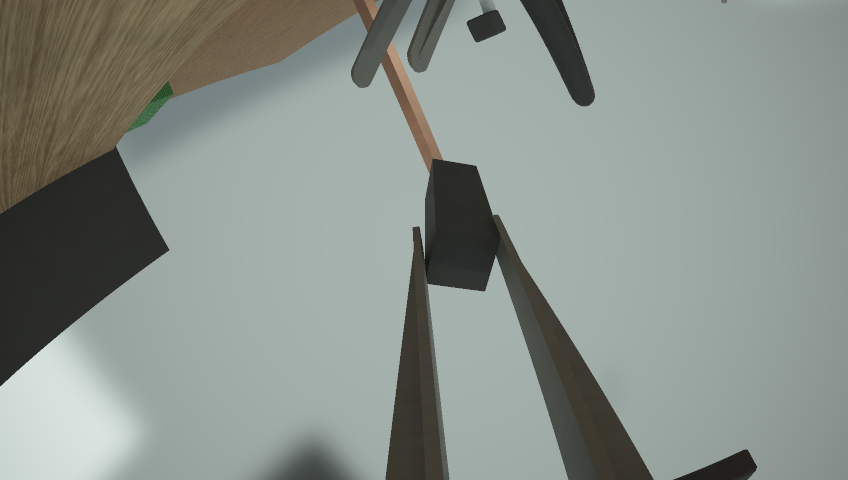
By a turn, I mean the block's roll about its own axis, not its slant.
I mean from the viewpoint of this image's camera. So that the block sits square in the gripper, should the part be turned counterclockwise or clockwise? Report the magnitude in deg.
17.7° counterclockwise

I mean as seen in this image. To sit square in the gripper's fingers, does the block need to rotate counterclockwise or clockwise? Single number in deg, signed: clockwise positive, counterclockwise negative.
-17.7
